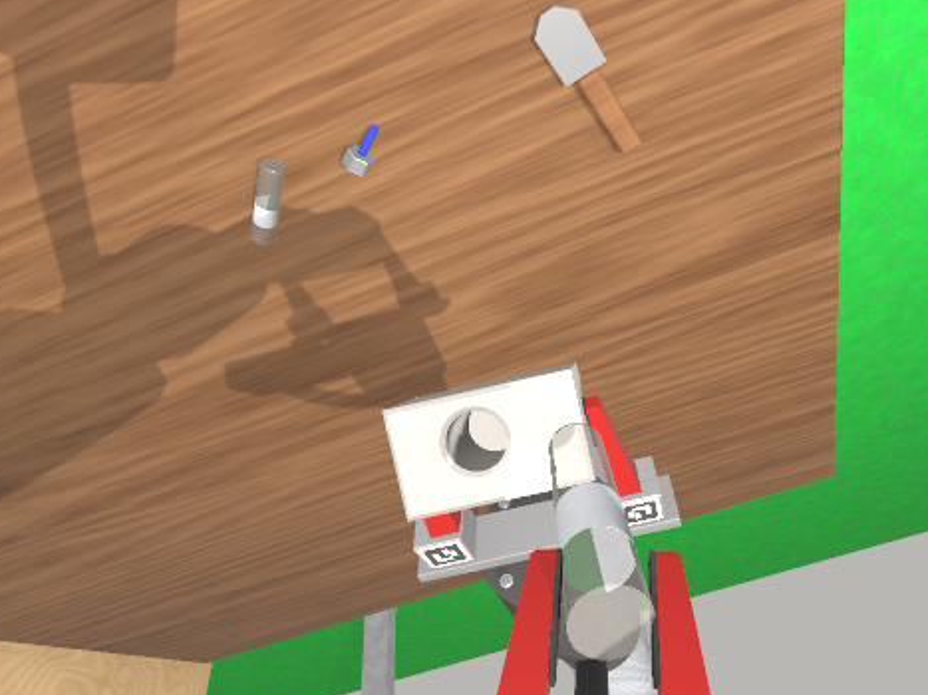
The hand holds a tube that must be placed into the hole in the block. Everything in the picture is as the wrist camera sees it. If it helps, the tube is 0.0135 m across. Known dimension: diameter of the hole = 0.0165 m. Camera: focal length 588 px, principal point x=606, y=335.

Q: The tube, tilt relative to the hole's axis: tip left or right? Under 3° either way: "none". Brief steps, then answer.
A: Tip at x=575, y=446
50 mm back along its center line: x=602, y=579
If it were straight, that would be at x=558, y=510
The difference has a component of 43.3 px right
At about 6.08 px/mm, that's 43.3 / 6.08 = 7.1 mm
Its back end leans asin(7.1 / 50) = 8° that way, so its tip points left
Answer: left
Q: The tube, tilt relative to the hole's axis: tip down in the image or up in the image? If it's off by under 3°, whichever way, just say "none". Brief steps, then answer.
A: Tip at x=575, y=446
50 mm back along its center line: x=602, y=579
If it were straight, that would be at x=558, y=510
The difference has a component of 72.8 px down in the image
At about 6.03 px/mm, that's 72.8 / 6.03 = 12.1 mm
Its back end leans asin(12.1 / 50) = 14° that way, so its tip points up in the image
Answer: up
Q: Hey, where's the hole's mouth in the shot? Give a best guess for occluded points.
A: x=475, y=442
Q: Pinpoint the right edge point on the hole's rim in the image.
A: x=506, y=442
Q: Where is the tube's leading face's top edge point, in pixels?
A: x=576, y=423
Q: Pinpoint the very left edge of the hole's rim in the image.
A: x=444, y=442
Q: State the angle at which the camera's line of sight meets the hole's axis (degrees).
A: 17°
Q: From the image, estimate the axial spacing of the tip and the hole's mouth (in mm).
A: 11.1 mm
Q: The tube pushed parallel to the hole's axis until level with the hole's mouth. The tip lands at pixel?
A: x=578, y=437
